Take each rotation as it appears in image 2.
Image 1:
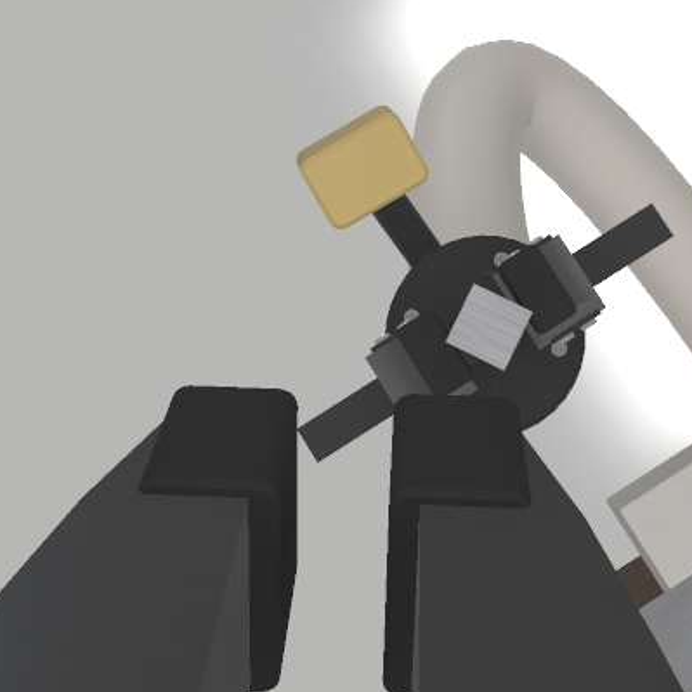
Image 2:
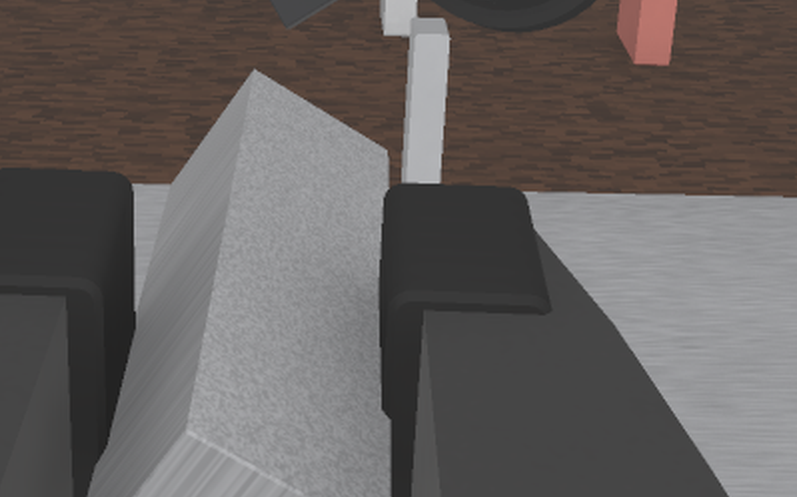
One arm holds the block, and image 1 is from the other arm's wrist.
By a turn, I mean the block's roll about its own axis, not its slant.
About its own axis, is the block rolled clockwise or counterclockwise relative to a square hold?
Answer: clockwise
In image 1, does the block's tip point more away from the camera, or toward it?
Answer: toward
